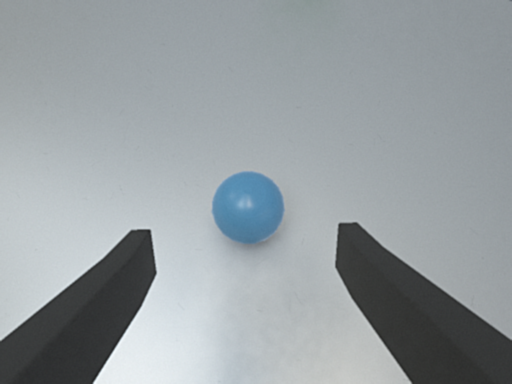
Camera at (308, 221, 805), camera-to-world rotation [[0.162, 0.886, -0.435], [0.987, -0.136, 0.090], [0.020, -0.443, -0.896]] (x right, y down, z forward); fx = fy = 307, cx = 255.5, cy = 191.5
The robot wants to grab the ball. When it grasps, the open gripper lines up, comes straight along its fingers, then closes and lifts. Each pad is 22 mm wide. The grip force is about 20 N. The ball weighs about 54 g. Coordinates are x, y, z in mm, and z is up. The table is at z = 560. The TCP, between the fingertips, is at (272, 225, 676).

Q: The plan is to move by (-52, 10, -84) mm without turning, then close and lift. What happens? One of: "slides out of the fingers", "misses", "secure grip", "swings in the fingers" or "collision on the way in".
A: secure grip

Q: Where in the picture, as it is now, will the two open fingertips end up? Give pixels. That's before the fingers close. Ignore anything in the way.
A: (197, 212) and (301, 209)

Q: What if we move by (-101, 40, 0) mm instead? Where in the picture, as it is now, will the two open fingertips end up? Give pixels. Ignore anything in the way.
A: (222, 72) and (355, 70)

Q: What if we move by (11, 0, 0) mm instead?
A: (154, 279) and (343, 271)

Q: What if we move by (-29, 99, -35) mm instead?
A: (339, 194) and (466, 190)

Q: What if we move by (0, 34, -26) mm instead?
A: (236, 255) and (387, 250)

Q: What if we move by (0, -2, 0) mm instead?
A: (149, 253) and (331, 246)

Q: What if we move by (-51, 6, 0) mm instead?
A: (163, 150) and (319, 146)

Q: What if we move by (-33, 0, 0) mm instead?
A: (153, 184) and (317, 179)
